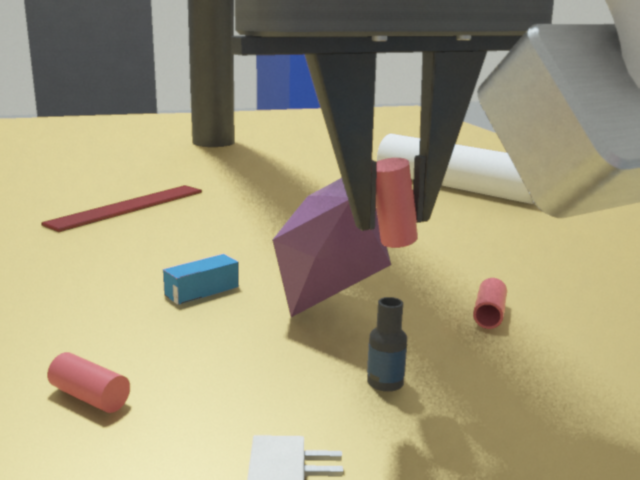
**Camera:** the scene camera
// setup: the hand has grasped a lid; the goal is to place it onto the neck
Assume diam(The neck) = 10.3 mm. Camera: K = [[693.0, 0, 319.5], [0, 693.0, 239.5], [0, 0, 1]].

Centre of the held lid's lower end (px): (399, 239)
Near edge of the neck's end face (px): (390, 307)
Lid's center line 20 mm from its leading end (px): (393, 192)
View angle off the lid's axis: 64°
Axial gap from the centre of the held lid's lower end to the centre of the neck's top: 25.5 mm
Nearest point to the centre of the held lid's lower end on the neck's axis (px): (394, 242)
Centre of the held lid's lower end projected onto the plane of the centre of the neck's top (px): (395, 299)
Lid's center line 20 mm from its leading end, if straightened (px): (403, 190)
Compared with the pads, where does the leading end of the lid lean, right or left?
Right
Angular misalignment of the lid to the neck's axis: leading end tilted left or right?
Right
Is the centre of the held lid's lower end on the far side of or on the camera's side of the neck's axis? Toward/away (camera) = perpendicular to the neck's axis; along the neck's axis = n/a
Far side
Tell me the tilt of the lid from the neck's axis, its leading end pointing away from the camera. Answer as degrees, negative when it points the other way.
7
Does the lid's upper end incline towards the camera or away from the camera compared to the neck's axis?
Towards
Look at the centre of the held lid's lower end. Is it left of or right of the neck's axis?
Right
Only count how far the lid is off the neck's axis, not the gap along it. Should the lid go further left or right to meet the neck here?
left
